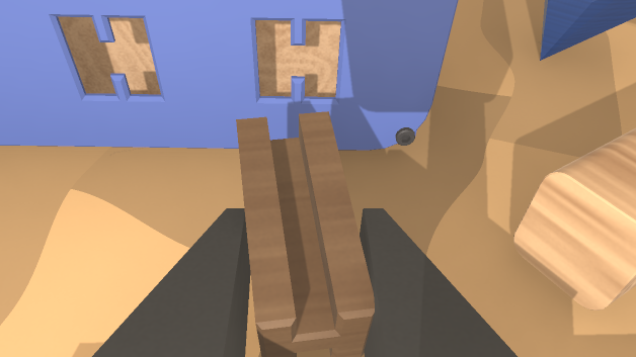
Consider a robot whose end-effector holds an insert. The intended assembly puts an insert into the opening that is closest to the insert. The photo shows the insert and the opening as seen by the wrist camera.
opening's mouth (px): (298, 64)
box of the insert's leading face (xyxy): [241, 112, 323, 177]
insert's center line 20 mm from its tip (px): (296, 226)
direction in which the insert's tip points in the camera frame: [-0.14, -0.84, 0.52]
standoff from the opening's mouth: 3.22 cm
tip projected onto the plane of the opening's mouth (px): (287, 64)
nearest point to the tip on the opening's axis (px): (296, 147)

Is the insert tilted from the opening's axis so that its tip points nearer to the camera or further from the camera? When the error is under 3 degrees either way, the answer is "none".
nearer

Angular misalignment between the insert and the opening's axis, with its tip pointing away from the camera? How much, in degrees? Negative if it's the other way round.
-7

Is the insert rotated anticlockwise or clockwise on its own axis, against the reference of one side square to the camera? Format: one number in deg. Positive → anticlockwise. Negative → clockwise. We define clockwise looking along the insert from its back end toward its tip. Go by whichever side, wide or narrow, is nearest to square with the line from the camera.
-5

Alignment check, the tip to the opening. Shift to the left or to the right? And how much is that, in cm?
right, 0.26 cm

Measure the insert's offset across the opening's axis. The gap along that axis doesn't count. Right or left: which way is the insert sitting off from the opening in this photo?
left
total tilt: 11 degrees
